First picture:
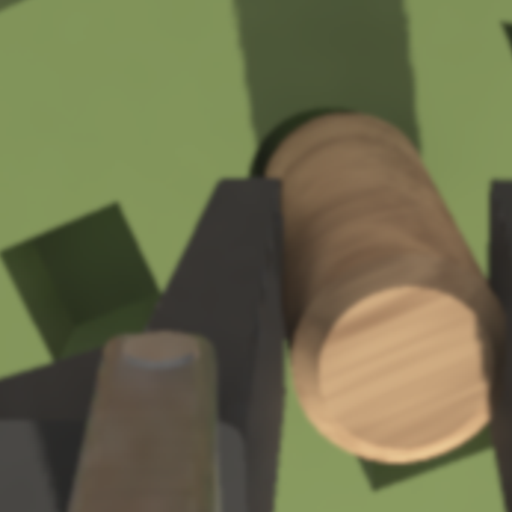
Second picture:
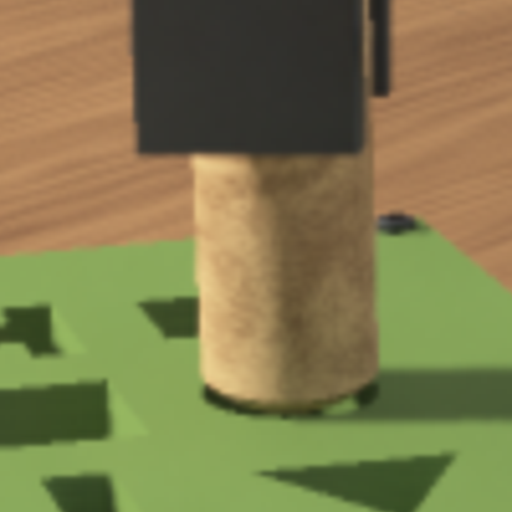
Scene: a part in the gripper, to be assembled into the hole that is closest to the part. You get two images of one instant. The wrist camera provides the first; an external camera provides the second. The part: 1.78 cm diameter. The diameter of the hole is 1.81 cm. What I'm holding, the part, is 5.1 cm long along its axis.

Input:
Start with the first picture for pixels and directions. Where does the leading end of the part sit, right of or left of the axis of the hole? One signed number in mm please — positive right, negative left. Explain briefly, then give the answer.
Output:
Tip at (344, 188), hole at (329, 187)
Gap along the axis ≈ 1.2 mm
Pushed straight in, it lands at (344, 185)
Its miss has a component of 14.7 px right
Scale that way ≈ 9.14 px/mm
Offset = 14.7 / 9.14 = 1.6 mm
Final answer: 1.6
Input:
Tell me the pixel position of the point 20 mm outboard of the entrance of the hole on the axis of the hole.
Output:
(326, 244)
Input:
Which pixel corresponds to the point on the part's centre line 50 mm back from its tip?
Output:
(405, 365)
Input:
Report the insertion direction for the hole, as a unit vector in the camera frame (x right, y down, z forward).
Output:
[0.00, -0.36, 0.93]
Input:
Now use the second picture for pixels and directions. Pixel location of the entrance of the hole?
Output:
(290, 391)
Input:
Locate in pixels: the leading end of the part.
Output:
(290, 385)
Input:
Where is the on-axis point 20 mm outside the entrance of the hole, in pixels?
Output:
(286, 205)
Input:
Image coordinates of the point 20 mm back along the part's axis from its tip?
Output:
(284, 204)
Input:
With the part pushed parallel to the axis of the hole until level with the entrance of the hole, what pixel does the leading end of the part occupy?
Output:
(290, 396)
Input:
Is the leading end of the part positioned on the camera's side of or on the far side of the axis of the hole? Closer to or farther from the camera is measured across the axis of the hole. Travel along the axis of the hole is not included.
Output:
camera's side
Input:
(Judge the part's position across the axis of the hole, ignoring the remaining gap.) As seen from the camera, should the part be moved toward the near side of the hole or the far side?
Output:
far
